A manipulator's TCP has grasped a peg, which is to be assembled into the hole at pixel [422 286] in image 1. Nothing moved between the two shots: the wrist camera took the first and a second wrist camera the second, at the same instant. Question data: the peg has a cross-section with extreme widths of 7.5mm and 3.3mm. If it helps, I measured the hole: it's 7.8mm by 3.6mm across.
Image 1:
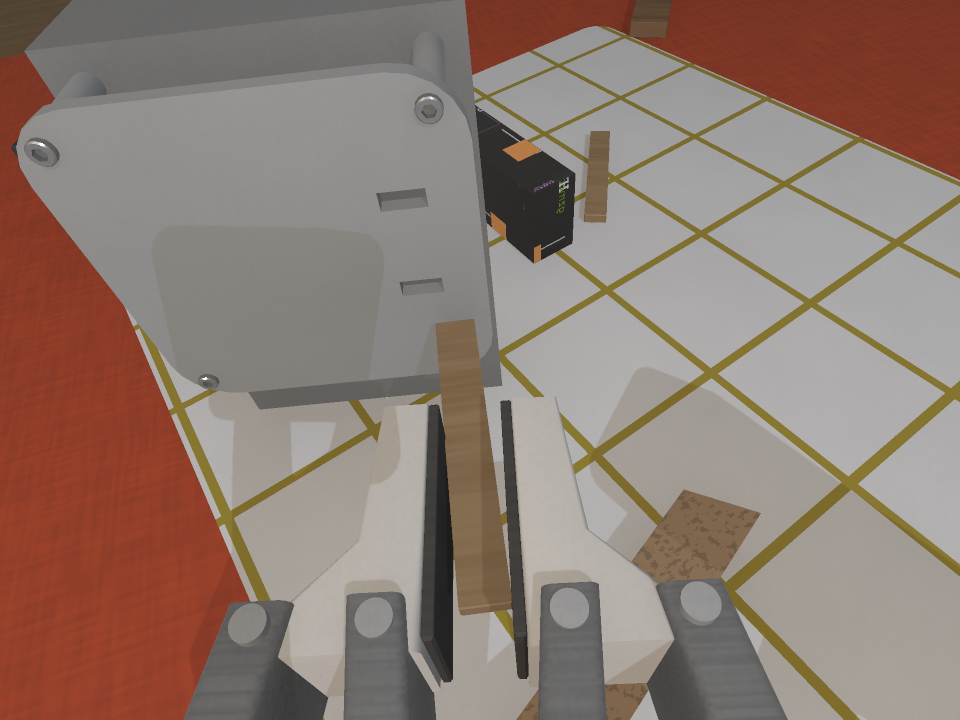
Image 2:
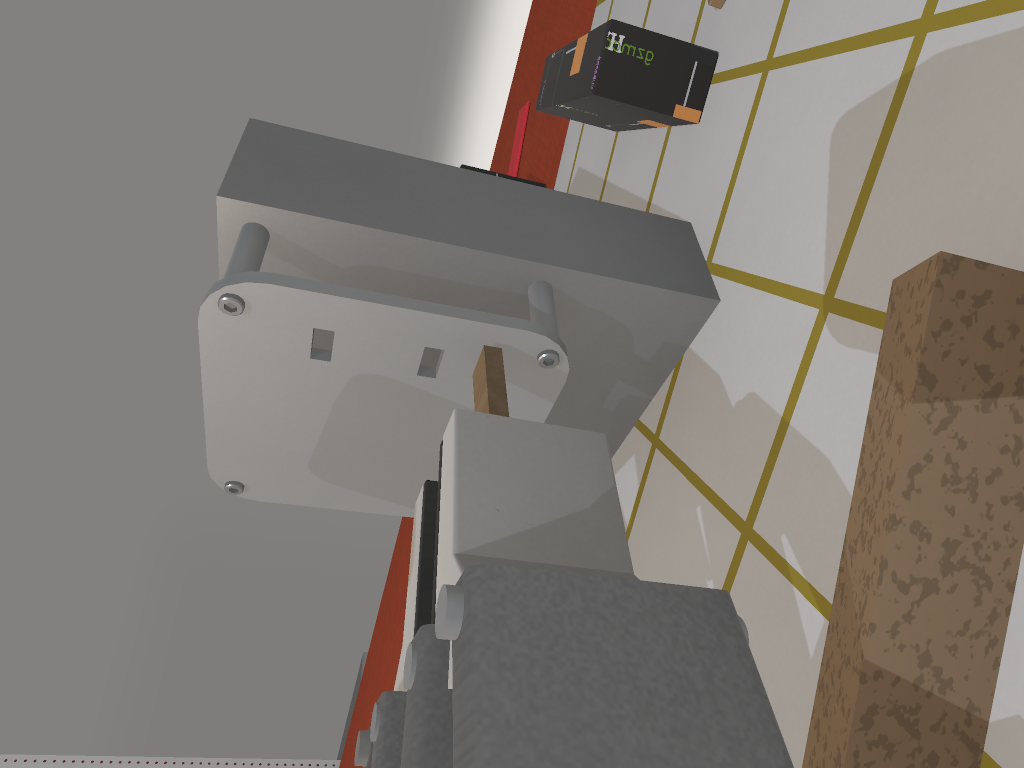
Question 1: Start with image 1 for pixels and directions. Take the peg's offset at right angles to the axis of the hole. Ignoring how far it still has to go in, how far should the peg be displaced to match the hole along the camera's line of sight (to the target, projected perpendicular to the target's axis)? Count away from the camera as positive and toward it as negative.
-8.5 mm
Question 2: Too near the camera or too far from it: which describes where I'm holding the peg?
Too far from it.
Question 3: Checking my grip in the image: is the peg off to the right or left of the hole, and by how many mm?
Right, 6.2 mm
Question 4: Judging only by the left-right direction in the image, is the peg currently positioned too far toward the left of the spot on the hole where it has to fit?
No
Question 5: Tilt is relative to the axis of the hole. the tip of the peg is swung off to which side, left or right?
left
